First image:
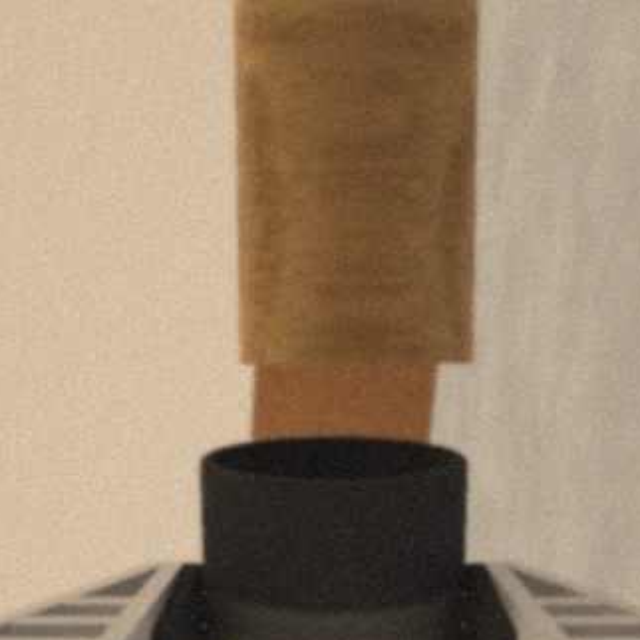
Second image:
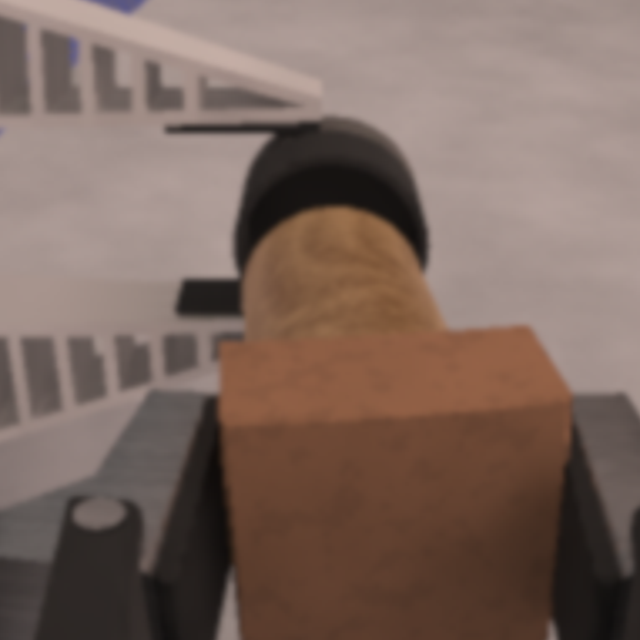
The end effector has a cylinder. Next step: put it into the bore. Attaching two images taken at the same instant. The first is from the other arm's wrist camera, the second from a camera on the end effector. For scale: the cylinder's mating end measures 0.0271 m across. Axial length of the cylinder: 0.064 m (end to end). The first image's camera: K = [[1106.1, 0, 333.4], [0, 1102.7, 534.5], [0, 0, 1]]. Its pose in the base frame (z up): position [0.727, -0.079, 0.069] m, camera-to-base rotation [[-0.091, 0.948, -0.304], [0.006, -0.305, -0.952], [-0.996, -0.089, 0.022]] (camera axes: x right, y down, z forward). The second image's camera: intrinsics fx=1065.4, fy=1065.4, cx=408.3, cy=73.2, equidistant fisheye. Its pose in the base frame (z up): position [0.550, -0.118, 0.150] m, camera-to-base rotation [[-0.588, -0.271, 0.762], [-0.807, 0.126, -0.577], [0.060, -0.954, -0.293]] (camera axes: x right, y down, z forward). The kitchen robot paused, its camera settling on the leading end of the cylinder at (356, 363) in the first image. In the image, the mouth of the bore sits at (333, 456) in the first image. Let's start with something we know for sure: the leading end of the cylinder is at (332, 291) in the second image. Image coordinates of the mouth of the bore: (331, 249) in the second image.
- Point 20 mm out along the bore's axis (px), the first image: (333, 283)
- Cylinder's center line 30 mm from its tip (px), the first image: (355, 93)
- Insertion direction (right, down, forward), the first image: [0.00, 0.97, 0.24]
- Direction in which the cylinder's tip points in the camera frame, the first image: [0.00, 0.99, 0.15]
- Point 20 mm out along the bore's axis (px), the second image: (332, 301)
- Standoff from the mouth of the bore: 10.9 mm
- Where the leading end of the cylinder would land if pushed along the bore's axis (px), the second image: (331, 264)
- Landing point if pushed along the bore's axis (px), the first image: (355, 456)
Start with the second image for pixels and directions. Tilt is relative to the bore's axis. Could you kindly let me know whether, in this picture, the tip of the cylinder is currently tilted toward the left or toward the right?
The tip is tilted toward the left.
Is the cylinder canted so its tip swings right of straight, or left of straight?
Left
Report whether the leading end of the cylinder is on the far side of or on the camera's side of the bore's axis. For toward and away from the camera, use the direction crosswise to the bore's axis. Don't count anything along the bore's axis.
Far side
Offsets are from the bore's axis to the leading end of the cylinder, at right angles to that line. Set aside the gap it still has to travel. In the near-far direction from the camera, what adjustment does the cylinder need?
Move it nearer the camera.
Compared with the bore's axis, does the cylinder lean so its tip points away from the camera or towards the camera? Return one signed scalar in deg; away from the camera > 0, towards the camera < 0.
0
